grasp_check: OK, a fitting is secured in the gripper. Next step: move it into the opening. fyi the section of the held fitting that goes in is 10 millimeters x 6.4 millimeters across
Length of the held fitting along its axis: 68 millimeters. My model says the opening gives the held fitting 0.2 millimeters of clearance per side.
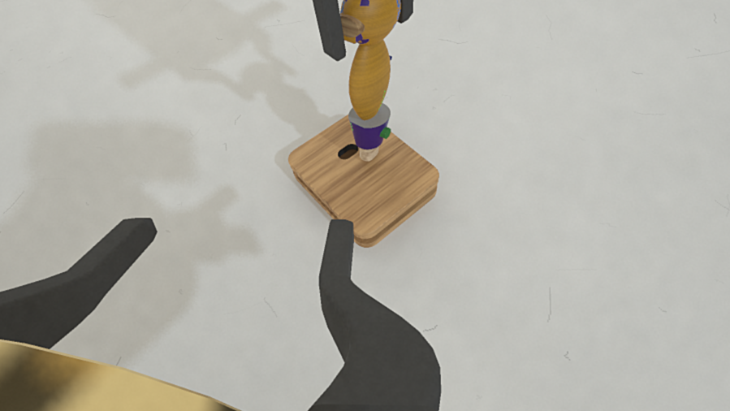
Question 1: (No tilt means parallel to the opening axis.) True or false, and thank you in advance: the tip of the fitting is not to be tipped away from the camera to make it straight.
False

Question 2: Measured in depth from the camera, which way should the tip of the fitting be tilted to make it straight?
Away from the camera

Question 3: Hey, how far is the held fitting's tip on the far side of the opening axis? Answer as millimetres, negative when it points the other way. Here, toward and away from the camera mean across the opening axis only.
-4.4

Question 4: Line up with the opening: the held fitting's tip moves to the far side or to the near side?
Far side

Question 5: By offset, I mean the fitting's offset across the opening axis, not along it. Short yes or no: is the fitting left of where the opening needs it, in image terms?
No

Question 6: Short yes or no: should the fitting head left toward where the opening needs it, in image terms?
Yes

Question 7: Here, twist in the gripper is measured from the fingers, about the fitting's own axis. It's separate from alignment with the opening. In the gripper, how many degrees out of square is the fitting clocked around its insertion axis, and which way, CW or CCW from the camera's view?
15° CCW

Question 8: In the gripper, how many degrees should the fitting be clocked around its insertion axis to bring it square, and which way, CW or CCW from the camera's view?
15° CW

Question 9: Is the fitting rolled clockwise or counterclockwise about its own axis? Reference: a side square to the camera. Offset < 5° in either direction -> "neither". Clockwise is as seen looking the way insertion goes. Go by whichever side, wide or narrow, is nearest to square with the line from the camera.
Clockwise

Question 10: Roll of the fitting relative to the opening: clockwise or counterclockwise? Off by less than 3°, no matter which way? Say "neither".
Counterclockwise

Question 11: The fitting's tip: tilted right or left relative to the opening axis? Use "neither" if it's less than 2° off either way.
Left

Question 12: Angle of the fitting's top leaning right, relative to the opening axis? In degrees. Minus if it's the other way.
+6
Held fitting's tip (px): (369, 154)
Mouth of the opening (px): (348, 151)
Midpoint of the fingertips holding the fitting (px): (370, 37)
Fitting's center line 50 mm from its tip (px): (370, 41)
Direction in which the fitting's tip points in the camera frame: [-0.01, 0.61, 0.79]
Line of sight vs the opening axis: 41°
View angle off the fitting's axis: 48°

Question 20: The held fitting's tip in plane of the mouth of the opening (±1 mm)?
Yes
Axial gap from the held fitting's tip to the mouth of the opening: 0.9 mm
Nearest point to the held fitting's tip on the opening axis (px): (347, 150)
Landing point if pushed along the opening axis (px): (369, 156)
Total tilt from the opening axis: 9°
